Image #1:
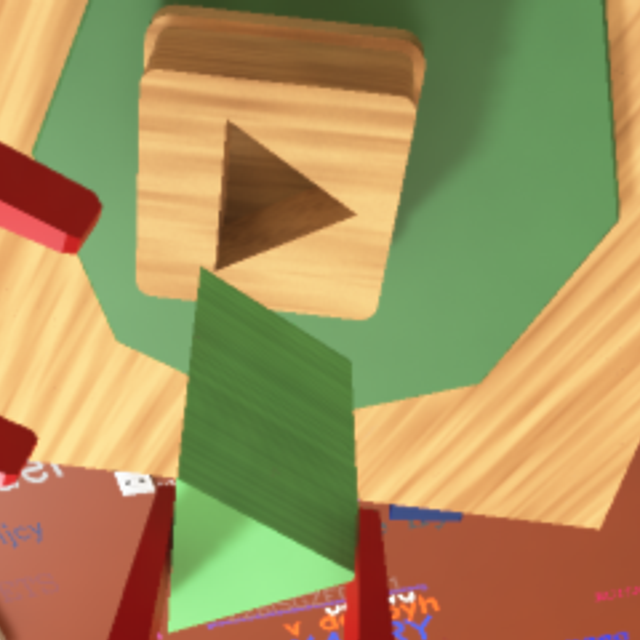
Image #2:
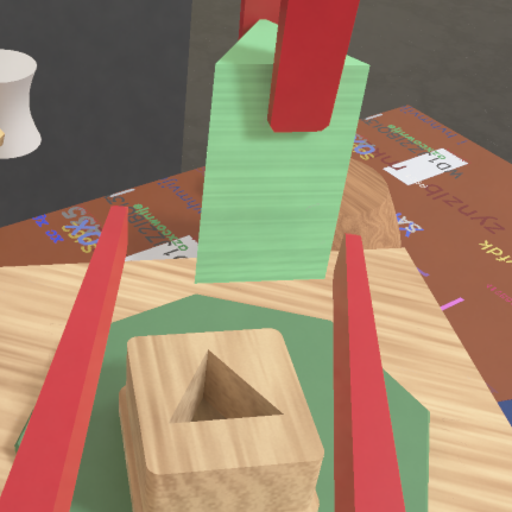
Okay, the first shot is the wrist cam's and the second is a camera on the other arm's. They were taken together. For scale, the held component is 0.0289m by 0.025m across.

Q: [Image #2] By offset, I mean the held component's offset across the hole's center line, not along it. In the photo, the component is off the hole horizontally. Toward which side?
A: The right side
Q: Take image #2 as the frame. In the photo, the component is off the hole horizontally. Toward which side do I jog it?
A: The left side
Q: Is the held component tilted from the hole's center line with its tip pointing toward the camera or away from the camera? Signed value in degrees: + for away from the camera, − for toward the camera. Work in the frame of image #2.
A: -3
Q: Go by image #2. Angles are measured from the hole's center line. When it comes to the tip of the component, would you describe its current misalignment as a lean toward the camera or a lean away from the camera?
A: Toward
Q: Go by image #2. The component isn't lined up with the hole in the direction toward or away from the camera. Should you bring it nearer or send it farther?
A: Nearer
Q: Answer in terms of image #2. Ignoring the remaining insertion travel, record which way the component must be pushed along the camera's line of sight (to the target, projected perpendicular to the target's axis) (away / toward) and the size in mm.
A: Toward, 1.3 mm
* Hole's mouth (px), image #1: [266, 204]
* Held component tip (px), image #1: [247, 351]
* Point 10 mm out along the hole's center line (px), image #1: [262, 231]
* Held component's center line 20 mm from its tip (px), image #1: [242, 431]
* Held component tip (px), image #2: [251, 259]
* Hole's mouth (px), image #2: [220, 394]
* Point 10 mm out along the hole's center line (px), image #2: [223, 366]
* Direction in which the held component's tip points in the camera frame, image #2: [-0.07, 0.79, 0.61]
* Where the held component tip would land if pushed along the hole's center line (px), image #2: [233, 392]
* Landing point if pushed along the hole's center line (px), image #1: [265, 222]
